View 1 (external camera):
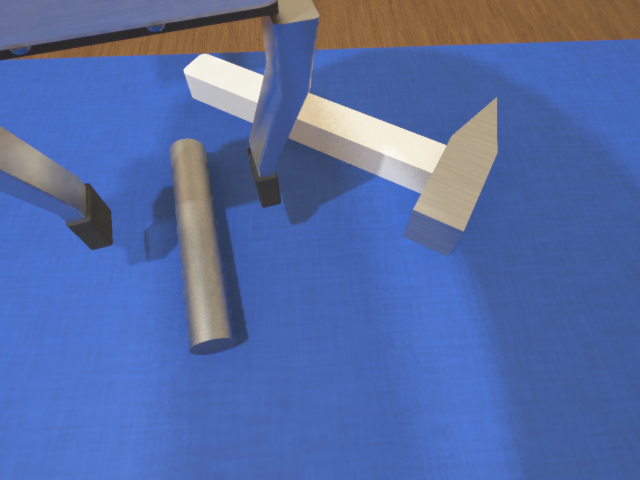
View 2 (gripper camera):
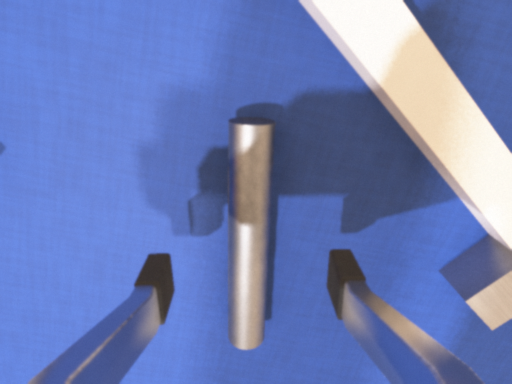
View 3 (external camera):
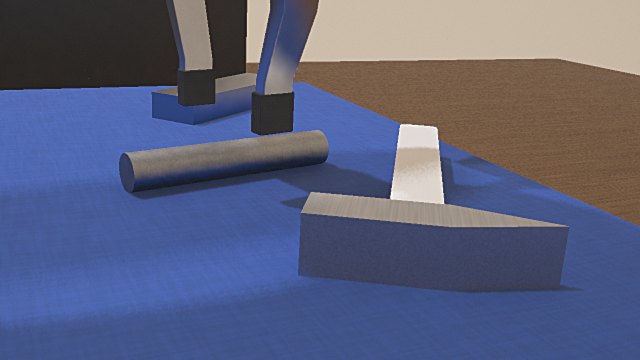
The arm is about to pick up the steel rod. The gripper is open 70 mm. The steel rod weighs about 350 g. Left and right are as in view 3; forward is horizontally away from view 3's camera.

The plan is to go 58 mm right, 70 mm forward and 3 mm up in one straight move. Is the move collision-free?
Yes.
